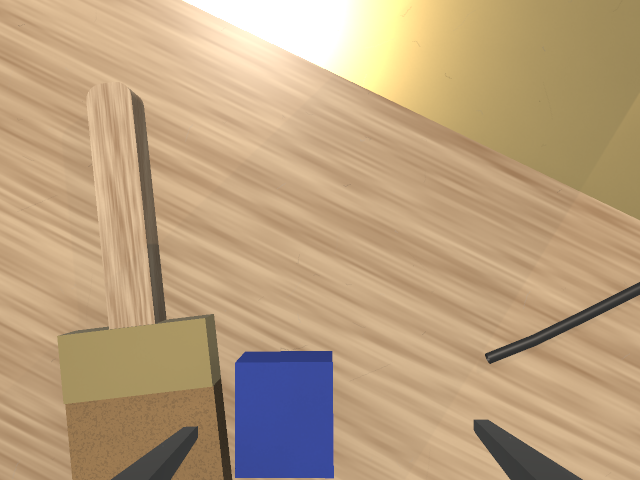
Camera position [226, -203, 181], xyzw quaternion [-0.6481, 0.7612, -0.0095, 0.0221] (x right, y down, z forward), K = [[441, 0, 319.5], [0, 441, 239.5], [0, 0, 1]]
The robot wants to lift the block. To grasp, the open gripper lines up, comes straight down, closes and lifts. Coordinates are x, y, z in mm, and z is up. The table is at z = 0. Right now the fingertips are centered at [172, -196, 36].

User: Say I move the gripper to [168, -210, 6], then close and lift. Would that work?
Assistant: No.
